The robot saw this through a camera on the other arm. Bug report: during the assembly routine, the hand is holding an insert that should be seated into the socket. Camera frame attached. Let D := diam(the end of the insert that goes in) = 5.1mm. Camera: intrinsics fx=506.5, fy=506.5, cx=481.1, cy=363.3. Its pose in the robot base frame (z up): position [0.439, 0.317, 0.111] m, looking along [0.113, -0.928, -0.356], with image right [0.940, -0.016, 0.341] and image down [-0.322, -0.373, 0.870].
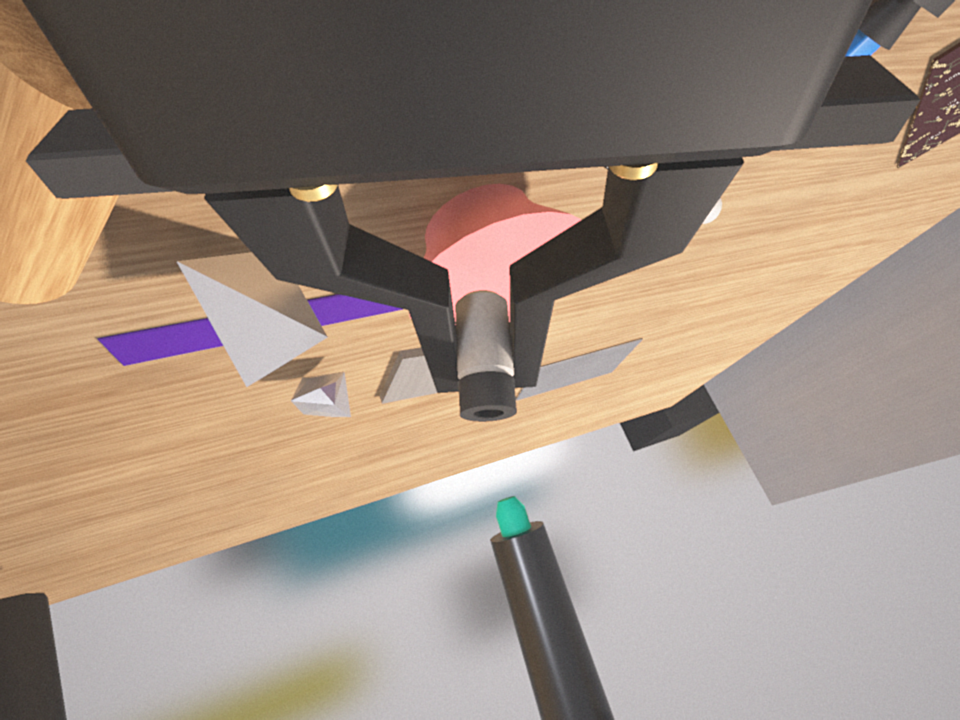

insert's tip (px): (506, 498)
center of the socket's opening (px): (488, 413)
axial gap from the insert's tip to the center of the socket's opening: 15.9 mm
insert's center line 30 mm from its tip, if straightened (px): (522, 711)
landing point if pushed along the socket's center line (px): (499, 407)

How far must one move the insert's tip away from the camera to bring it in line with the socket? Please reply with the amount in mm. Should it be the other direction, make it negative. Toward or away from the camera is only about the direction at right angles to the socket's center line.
+3.5

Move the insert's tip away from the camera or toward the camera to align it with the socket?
away

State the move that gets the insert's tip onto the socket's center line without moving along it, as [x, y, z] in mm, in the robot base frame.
[-1.9, -3.6, -0.6]

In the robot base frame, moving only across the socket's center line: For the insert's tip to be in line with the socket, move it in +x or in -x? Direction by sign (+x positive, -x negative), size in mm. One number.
-1.9

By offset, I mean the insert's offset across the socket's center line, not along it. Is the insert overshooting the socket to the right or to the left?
right

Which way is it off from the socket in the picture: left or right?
Right

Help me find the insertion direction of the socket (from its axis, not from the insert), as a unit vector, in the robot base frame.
[0.29, 0.00, -0.96]

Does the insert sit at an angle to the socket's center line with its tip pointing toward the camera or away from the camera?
toward
